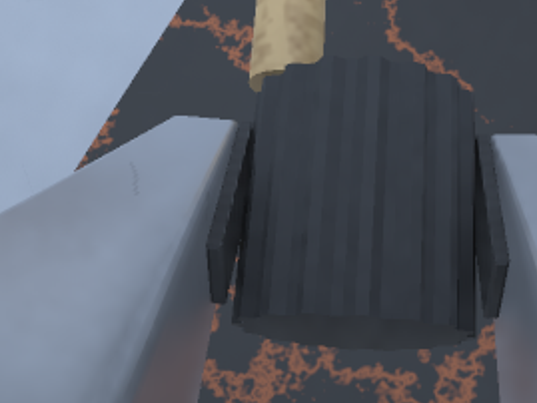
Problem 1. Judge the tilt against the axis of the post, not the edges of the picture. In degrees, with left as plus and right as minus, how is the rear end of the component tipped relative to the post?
+2°
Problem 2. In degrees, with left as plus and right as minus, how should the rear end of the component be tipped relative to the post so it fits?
-2°
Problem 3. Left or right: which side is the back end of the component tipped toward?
Left
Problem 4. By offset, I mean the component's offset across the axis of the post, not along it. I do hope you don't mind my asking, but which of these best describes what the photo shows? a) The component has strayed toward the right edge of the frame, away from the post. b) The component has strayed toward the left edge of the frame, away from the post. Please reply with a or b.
a
